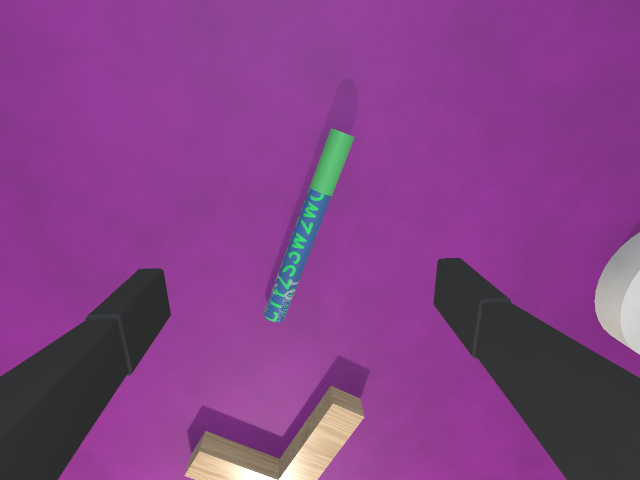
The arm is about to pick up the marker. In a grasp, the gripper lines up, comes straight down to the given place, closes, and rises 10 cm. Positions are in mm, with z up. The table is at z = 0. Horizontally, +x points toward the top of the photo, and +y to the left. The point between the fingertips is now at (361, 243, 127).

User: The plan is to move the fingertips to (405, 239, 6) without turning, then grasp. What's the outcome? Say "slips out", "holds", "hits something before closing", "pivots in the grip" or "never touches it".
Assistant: holds

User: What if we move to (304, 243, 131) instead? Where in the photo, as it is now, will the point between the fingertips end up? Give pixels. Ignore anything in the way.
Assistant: (306, 421)

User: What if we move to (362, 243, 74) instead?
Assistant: (302, 239)

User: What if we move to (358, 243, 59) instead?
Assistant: (302, 236)

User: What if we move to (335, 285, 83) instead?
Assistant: (218, 297)
